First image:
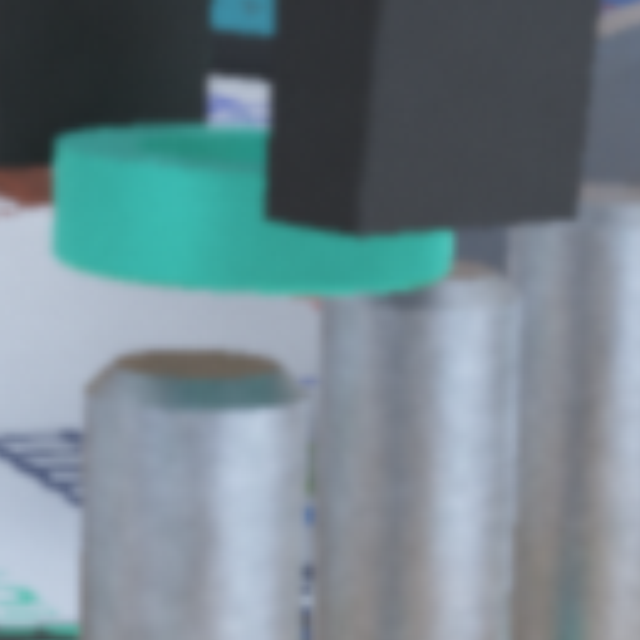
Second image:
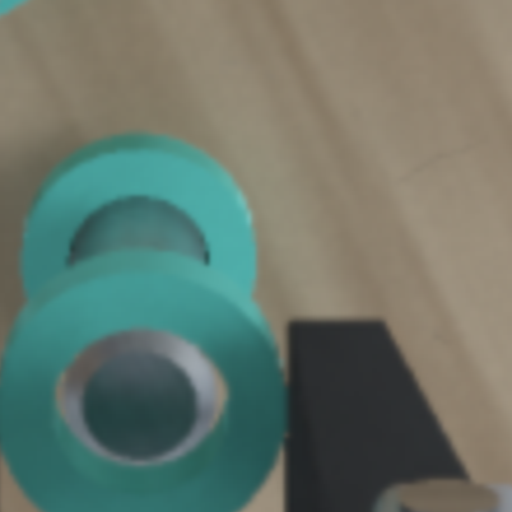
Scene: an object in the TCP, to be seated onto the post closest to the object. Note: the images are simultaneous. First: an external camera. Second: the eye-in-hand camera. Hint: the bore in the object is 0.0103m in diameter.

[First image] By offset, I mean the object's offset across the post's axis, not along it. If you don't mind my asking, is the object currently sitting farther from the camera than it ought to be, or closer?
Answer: farther

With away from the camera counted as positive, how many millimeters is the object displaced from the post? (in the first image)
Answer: 1.9 mm

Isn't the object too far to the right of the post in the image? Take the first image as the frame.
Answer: Yes
